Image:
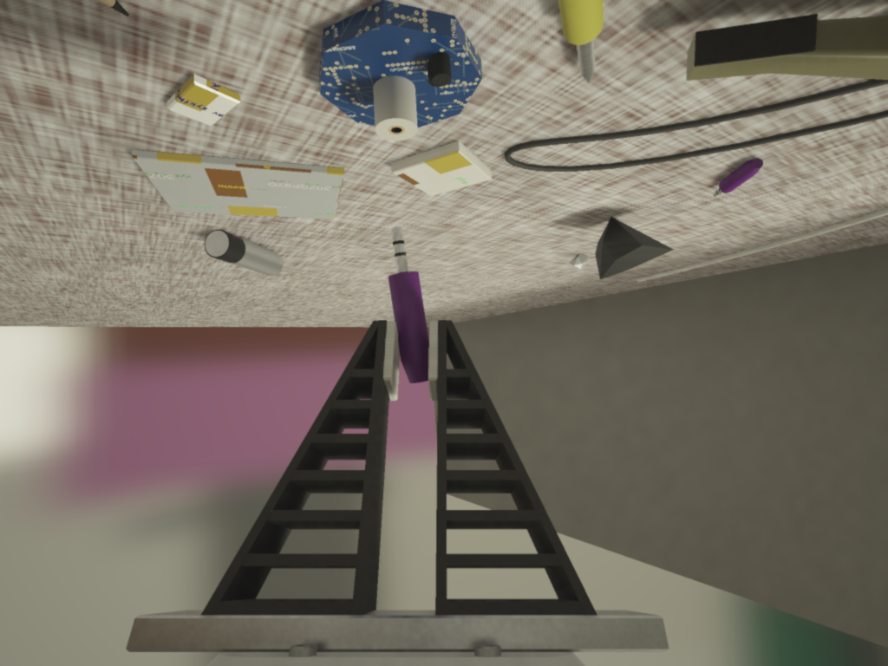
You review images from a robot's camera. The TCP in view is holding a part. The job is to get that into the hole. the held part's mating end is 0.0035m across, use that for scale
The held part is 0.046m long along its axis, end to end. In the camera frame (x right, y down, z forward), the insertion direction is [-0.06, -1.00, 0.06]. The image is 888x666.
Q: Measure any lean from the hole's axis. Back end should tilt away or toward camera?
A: toward
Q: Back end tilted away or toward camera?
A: away
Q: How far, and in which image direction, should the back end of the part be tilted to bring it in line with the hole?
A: 6° to the left
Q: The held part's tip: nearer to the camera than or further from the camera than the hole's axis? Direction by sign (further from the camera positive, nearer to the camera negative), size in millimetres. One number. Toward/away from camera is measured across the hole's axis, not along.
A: -23.2
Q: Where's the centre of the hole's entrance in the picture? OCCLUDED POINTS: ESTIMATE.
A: (396, 130)
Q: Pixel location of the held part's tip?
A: (396, 227)
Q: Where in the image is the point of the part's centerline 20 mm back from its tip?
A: (406, 294)
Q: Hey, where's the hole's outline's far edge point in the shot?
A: (396, 133)
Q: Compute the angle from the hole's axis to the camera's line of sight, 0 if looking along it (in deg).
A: 61°
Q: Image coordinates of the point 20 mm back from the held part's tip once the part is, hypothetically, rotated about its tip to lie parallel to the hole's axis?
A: (399, 294)
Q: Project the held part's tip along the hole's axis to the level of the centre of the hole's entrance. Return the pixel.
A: (388, 89)
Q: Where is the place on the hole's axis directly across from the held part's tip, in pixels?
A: (403, 248)
